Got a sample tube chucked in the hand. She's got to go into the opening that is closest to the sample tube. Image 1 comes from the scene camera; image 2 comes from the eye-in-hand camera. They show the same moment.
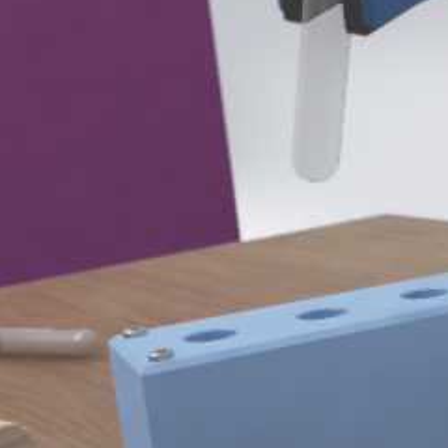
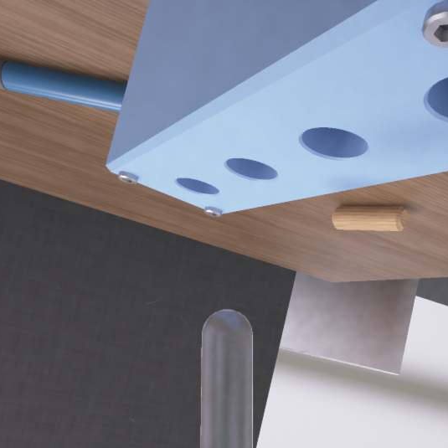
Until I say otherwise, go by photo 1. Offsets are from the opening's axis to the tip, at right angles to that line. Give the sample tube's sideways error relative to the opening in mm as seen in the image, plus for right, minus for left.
+2 mm
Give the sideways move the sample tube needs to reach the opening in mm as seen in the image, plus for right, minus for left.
-2 mm
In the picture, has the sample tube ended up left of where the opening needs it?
No
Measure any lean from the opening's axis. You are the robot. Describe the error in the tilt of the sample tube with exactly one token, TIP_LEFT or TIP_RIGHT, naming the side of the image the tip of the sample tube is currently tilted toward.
TIP_LEFT
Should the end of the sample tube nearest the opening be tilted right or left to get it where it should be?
right
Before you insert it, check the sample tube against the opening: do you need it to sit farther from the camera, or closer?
Farther
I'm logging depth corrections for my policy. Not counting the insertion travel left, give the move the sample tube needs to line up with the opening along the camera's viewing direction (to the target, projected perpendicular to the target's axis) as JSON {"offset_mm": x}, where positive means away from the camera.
{"offset_mm": 1}
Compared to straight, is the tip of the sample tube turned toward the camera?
No
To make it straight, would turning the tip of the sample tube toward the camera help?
Yes
